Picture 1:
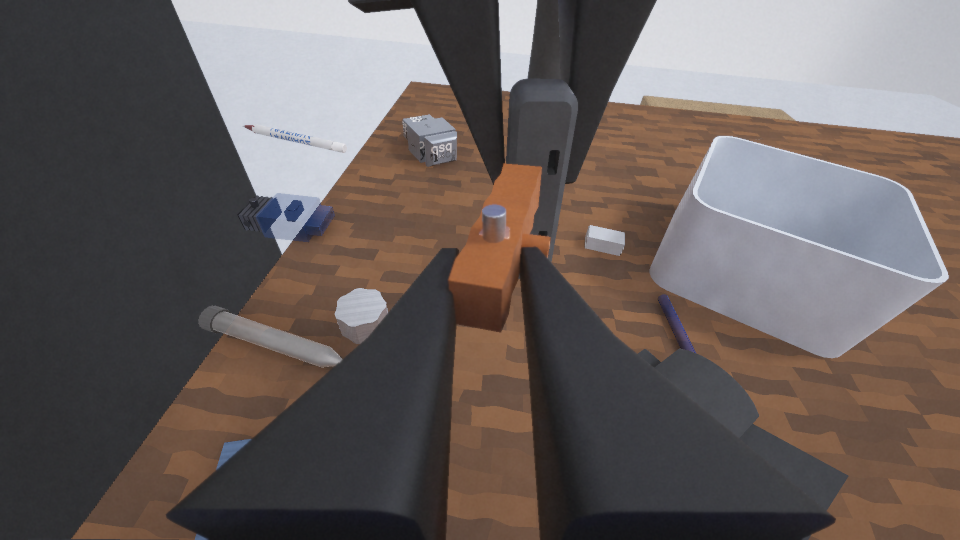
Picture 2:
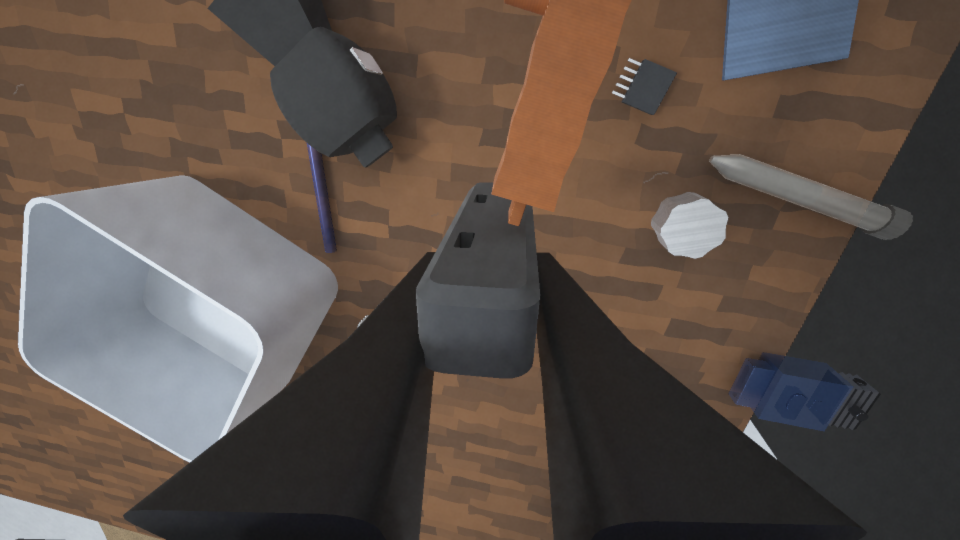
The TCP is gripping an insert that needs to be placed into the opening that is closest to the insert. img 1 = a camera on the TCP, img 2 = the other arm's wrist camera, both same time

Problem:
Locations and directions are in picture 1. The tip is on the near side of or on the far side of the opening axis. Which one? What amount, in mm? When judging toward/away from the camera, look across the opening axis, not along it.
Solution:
1 mm to the far side
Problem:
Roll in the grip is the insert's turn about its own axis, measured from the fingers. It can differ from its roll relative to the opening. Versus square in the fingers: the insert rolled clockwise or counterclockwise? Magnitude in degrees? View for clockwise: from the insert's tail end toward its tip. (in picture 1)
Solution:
0 degrees
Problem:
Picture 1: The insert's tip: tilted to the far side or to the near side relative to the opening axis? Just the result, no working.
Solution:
far side
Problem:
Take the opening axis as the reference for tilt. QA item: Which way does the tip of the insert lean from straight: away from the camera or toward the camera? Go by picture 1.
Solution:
The tip leans 5° away from the camera.
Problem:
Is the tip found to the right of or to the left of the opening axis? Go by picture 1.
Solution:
left
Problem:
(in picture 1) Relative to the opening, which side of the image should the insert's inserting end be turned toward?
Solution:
Left
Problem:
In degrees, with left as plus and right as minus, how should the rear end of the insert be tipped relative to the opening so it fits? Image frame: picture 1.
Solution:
-13°
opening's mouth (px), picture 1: (553, 162)
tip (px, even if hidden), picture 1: (524, 178)
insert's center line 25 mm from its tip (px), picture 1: (509, 217)
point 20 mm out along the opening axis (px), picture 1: (562, 192)
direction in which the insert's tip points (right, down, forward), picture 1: [0.26, -0.63, 0.74]
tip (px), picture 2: (513, 218)
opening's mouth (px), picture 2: (464, 239)
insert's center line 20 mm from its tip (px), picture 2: (546, 118)
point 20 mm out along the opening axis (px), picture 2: (464, 135)
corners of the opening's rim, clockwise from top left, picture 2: (459, 231), (475, 232), (470, 248), (452, 247)
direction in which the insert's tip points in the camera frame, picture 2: [-0.26, 0.85, 0.46]
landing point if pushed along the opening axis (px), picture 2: (512, 235)
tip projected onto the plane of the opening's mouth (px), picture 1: (523, 173)
